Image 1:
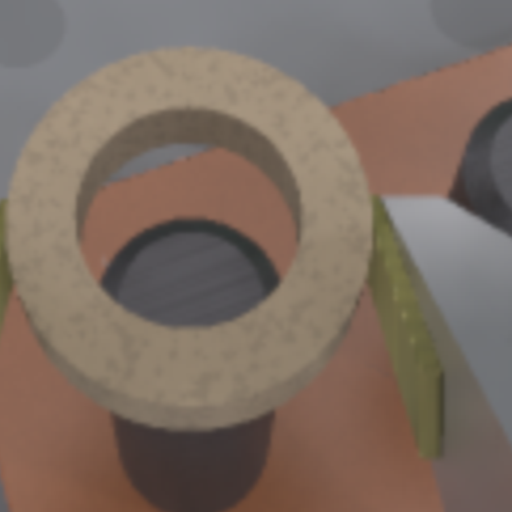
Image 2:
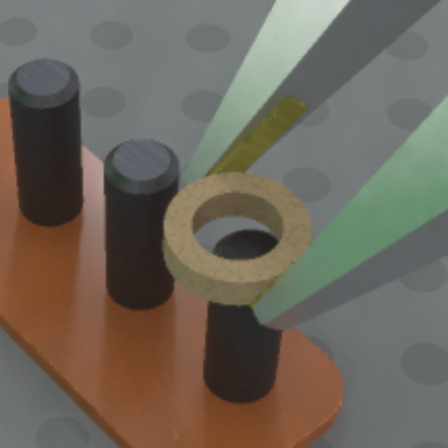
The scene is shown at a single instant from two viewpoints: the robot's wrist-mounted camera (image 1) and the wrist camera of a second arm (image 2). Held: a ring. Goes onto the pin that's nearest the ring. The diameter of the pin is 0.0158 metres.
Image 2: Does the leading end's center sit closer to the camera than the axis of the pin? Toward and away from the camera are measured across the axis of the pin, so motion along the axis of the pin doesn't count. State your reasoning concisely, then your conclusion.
Image 2: leading end at x=235, y=249, pin at x=252, y=252
Image 1: leading end at x=189, y=245, pin at x=191, y=304
Let g be the gap along the axis, d the offset away from image 2's camera, and s the offset to the right in image 2
s ≈ -3.4 mm
In image 2 it looks 0.2 mm out along the axis: 0.65 g + 0.76 d + 0.01 s = 0.2
In image 1 it looks -0.1 mm across the axis (right is positive): 0.88 d - 0.47 s = -0.1
Solving: g = 2.6 mm, d = -1.9 mm
Answer: Yes
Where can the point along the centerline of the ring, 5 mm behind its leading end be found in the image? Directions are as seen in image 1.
x=188, y=222
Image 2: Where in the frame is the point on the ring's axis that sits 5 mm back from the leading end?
x=236, y=232
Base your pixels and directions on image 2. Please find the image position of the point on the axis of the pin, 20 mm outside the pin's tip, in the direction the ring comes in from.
x=260, y=182
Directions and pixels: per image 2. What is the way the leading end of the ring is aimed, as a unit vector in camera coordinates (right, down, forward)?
[0.06, 0.61, 0.79]
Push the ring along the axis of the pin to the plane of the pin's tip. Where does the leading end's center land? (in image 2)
x=234, y=258
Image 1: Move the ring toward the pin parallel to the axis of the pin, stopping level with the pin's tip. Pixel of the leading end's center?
x=189, y=256
